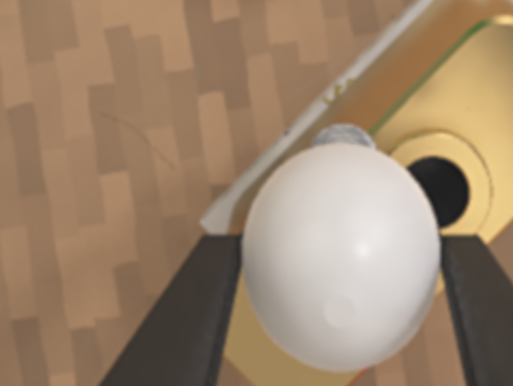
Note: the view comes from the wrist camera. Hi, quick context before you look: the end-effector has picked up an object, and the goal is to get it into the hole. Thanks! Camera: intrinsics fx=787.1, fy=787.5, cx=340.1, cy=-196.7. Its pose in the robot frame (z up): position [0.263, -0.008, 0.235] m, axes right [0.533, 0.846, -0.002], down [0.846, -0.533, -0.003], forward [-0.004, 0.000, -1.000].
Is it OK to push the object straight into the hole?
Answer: Not yet. Shift the object 19.8 mm to the right and 11.1 mm away from the viewer. Then push it straight in.
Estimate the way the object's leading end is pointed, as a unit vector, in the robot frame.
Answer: [0.02, 0.00, -1.00]
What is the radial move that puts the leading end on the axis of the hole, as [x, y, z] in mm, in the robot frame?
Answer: [18.5, 13.2, 0.0]
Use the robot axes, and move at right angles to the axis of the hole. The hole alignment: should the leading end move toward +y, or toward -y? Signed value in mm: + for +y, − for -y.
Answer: 13.2
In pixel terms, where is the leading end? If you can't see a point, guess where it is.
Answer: (342, 158)
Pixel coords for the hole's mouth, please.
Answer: (433, 193)
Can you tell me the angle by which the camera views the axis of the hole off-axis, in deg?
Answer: 27°
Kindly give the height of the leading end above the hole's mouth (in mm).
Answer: 1.6 mm
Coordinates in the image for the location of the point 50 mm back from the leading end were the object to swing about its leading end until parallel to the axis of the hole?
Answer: (342, 293)
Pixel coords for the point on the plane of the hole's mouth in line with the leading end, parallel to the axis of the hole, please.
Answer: (342, 155)
